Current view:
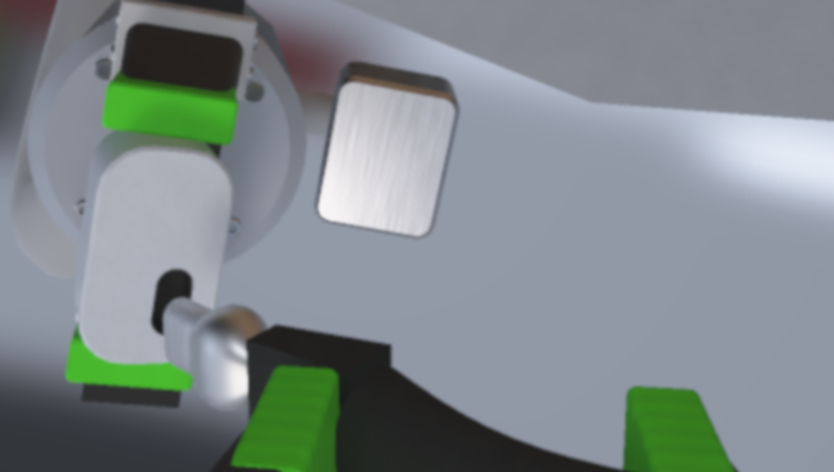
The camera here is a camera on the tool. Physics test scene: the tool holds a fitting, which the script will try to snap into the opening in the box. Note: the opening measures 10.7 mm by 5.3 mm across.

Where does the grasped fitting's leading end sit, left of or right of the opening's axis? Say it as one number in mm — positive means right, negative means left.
-0.7

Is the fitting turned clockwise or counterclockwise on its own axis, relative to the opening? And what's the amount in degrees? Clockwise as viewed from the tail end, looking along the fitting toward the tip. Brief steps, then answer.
Across its tip, its midline runs from (175, 299) to (178, 360)
Matched to the opening, that would run from (181, 297) to (173, 362)
So it's rolled about 12° counterclockwise
So: counterclockwise, 12°

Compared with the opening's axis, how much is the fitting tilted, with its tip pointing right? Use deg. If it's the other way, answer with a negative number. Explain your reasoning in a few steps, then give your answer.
Tip at (177, 330)
30 mm back along its center line: (334, 407)
If it were straight, that would be at (219, 450)
The difference has a component of 125.3 px right
At about 8.9 px/mm, that's 125.3 / 8.9 = 14.1 mm
Its tail end leans asin(14.1 / 30) = 28° that way, so its tip points left
So: -28

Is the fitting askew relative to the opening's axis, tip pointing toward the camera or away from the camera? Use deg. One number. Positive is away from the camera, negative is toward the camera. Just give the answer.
-9

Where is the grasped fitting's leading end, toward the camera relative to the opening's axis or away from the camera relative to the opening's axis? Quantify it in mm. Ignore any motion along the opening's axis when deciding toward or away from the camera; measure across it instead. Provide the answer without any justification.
toward, 1.2 mm

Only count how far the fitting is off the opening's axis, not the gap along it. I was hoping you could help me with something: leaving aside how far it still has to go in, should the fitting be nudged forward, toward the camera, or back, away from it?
back

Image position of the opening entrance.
(172, 302)

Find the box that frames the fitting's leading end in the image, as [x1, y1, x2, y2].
[163, 298, 190, 362]

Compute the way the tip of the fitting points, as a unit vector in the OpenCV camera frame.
[-0.77, -0.14, 0.62]

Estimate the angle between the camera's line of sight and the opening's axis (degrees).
26°

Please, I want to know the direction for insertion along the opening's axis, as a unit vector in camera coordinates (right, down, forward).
[-0.37, -0.19, 0.91]

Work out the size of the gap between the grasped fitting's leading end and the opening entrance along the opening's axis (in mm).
11.5 mm
